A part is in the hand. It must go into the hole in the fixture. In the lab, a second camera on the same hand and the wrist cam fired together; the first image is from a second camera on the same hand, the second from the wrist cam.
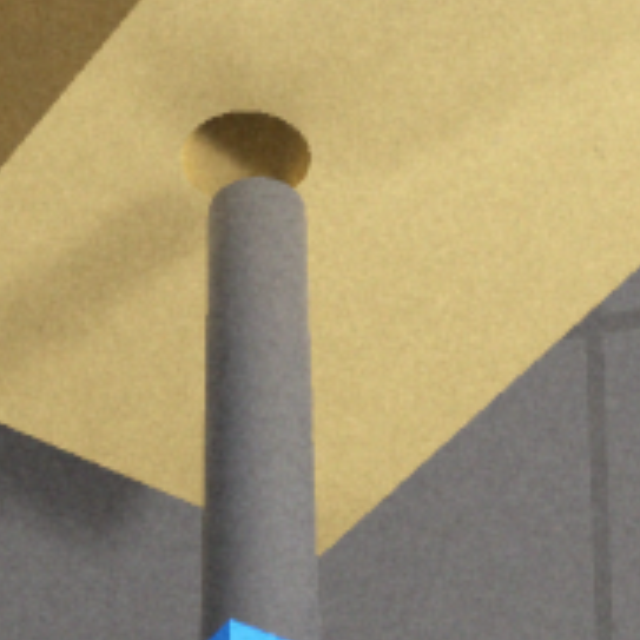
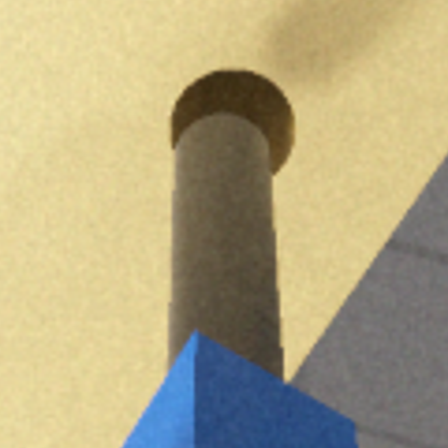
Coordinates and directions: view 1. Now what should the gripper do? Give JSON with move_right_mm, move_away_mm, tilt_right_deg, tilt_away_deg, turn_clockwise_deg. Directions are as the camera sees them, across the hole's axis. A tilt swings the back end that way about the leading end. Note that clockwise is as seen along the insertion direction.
{"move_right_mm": -0.6, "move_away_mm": 0.0, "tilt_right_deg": 0, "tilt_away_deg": 1, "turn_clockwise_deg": 0}
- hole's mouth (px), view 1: [245, 158]
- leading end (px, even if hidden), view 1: [257, 206]
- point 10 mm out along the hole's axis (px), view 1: [245, 288]
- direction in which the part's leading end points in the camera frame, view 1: [0.00, -0.59, 0.81]
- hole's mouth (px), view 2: [232, 129]
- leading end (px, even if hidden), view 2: [222, 156]
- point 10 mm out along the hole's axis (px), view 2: [235, 200]
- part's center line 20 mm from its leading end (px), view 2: [224, 326]
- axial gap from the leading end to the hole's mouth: 4 mm
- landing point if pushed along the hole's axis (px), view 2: [221, 130]
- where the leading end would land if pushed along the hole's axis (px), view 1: [257, 158]
